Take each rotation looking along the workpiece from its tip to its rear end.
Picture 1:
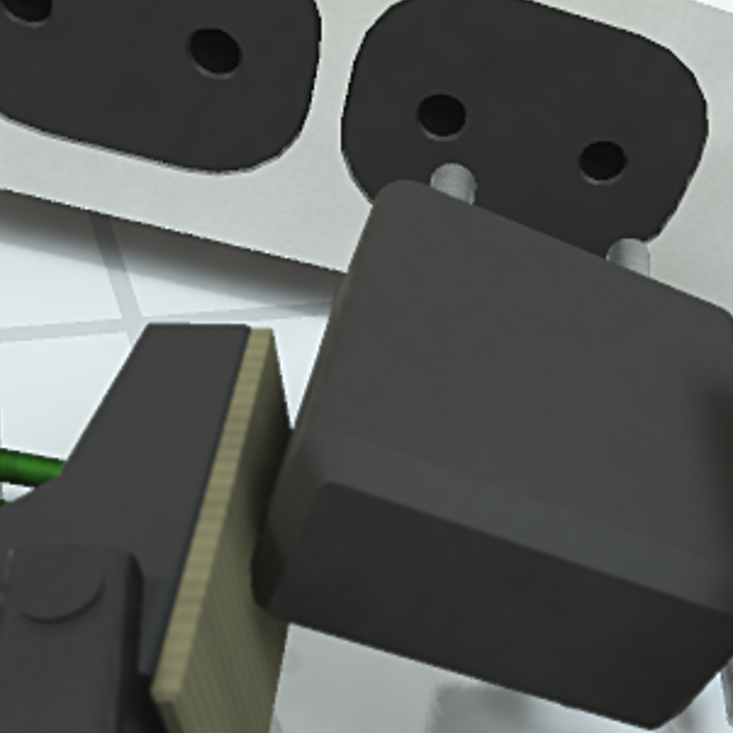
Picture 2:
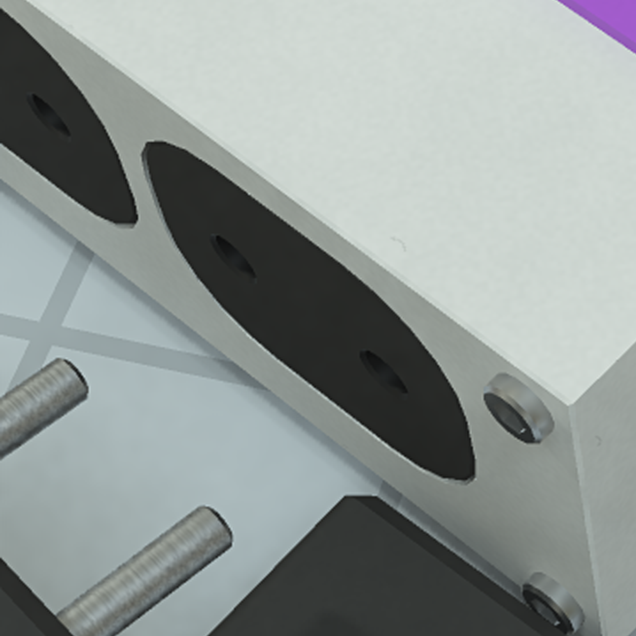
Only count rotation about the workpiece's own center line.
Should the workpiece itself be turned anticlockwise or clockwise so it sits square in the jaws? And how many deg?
22 degrees clockwise
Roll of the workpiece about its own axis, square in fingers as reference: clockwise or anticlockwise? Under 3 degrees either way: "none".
anticlockwise
